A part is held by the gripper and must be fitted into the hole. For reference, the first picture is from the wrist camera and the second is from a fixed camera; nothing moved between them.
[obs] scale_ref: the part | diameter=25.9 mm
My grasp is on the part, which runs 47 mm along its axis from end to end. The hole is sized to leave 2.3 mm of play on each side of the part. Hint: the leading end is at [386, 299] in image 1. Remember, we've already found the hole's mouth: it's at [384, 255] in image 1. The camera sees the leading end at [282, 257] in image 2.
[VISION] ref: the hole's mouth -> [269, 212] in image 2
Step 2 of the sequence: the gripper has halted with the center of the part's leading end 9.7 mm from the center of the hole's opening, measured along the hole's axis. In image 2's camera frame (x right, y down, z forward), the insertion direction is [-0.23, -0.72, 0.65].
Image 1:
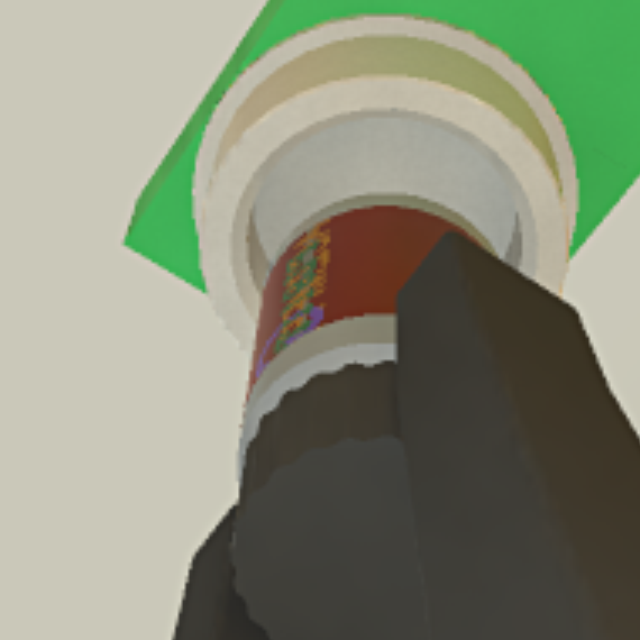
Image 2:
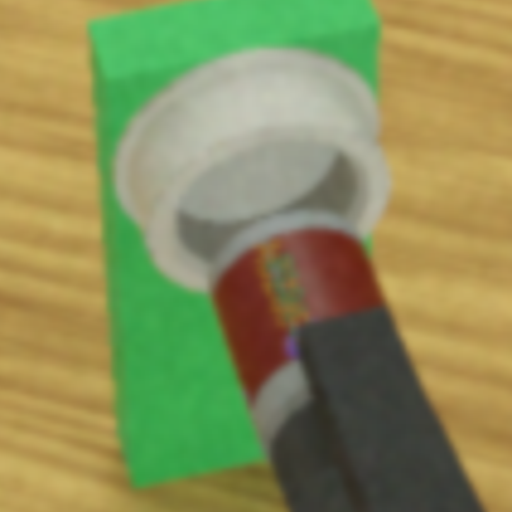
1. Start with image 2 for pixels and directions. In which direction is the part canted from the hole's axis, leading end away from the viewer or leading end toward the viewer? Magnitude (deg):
0 deg
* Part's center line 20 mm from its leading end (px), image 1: [384, 395]
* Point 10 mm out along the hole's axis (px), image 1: [383, 296]
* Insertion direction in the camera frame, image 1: [0.02, -0.55, 0.84]
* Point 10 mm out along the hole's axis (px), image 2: [286, 259]
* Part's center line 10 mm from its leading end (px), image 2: [300, 306]
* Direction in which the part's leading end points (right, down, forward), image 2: [-0.24, -0.72, 0.65]
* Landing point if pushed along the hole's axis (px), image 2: [266, 212]
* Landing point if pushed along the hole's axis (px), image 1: [387, 258]
